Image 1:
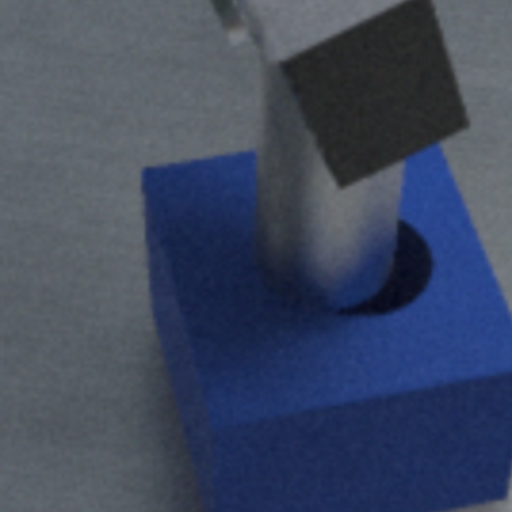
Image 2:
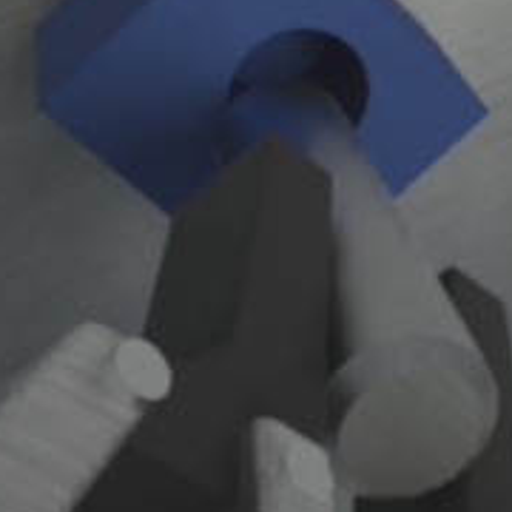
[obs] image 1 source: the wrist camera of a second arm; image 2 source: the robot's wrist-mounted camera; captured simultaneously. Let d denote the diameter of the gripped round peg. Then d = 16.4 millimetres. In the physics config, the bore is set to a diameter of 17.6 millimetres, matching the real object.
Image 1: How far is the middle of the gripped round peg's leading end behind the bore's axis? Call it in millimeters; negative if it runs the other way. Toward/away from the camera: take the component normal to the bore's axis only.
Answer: -2.7

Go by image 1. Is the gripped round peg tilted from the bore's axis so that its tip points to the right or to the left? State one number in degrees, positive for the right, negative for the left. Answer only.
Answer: -1
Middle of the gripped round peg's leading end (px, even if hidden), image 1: (322, 268)
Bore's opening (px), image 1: (359, 261)
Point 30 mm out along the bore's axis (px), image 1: (372, 73)
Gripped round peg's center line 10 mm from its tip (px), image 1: (326, 209)
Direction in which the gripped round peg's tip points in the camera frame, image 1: [-0.03, 0.60, 0.80]
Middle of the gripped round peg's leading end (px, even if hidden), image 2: (279, 134)
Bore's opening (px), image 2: (299, 95)
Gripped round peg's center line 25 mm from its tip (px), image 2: (321, 230)
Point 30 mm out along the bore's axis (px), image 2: (352, 210)
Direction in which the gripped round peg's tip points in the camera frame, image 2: [-0.24, -0.38, 0.89]
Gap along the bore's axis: 1.5 mm
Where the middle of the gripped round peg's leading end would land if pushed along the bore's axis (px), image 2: (277, 129)
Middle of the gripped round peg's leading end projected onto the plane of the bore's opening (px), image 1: (322, 276)
